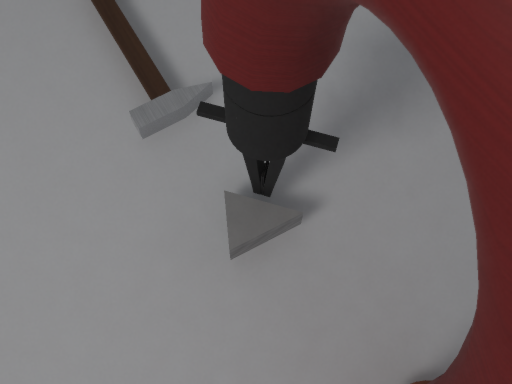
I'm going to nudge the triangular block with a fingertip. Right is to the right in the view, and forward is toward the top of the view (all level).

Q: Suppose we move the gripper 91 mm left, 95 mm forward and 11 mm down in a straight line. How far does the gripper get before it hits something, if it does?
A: About 102 mm
